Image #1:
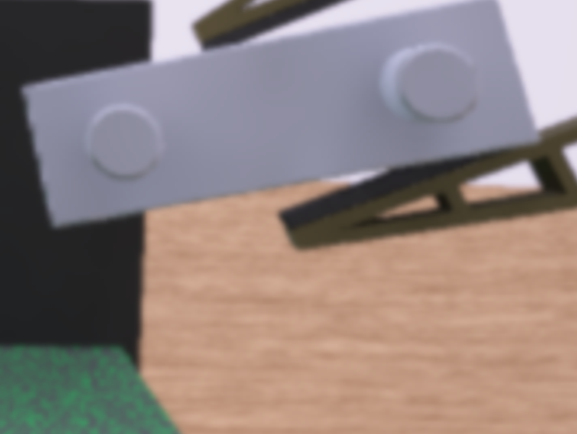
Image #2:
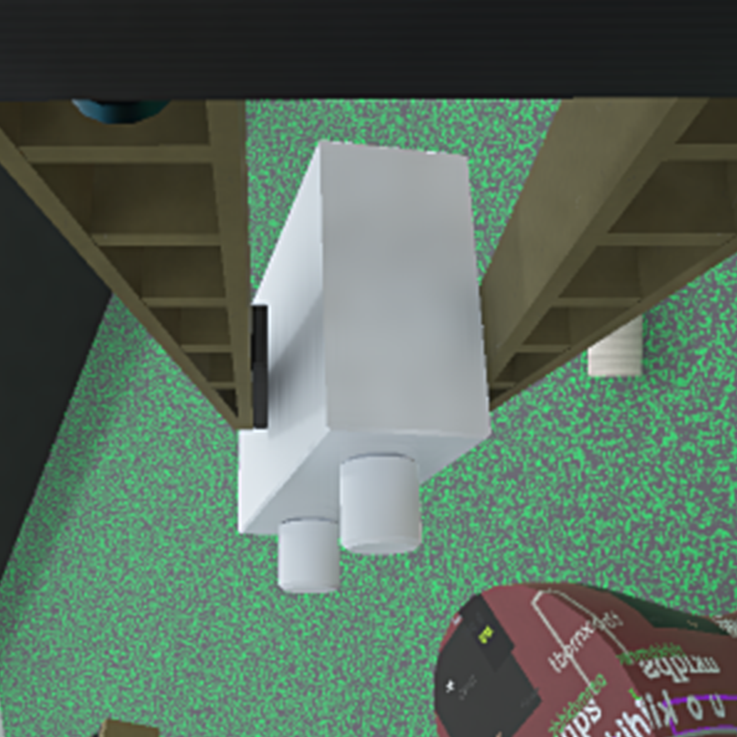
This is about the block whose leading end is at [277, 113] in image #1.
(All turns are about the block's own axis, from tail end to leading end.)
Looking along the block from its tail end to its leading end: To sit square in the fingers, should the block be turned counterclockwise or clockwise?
clockwise
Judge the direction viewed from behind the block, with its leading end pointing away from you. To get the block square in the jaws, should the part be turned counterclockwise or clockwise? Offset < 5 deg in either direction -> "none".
clockwise
